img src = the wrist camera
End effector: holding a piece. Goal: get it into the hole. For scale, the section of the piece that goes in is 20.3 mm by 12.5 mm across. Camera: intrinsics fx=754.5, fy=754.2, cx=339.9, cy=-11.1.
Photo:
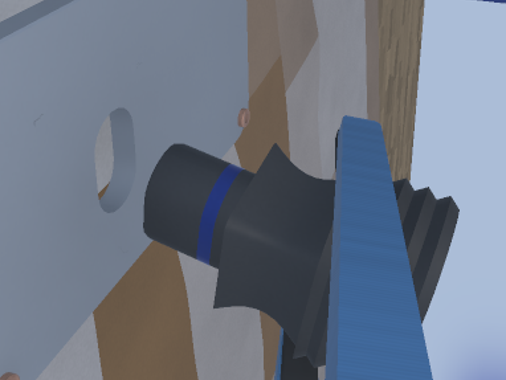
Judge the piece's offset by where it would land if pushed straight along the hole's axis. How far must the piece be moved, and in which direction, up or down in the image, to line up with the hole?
3 mm up
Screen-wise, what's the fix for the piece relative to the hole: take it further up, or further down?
Take it further up on the screen.
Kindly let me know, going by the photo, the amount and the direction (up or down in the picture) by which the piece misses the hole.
Down, 3 mm
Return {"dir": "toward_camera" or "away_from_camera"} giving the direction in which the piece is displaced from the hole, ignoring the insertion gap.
{"dir": "toward_camera"}
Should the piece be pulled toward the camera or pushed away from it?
pushed
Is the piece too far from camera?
No
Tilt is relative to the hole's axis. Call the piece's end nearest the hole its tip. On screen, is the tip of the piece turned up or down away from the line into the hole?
up
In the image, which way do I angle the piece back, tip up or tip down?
Tip down
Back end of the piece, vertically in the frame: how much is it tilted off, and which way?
11°, down
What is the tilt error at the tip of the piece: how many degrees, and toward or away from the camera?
8° toward the camera
